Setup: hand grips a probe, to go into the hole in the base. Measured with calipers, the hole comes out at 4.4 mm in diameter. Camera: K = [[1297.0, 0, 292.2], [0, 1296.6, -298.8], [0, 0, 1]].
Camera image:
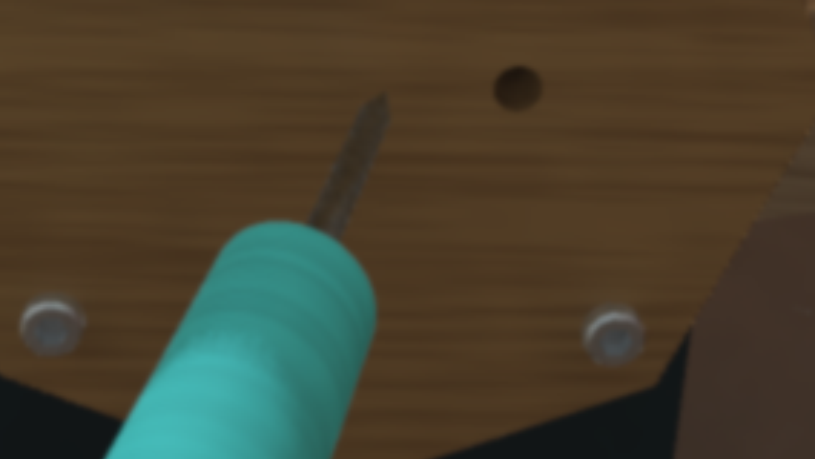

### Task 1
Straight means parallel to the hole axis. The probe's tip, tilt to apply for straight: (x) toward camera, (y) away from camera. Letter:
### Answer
x
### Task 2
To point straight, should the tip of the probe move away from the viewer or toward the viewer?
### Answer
toward
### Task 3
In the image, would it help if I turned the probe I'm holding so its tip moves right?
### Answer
No
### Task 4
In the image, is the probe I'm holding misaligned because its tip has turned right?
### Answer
Yes
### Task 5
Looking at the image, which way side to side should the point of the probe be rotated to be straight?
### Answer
Left
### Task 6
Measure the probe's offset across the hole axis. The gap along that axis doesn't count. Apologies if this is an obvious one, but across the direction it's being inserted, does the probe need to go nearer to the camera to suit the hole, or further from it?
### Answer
further
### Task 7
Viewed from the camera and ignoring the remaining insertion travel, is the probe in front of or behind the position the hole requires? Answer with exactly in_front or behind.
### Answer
in_front
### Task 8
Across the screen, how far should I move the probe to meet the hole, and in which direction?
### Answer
11.1 mm to the right
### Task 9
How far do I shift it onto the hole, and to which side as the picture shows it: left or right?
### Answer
11.1 mm to the right
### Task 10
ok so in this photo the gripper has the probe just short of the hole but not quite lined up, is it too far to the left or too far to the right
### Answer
too far to the left
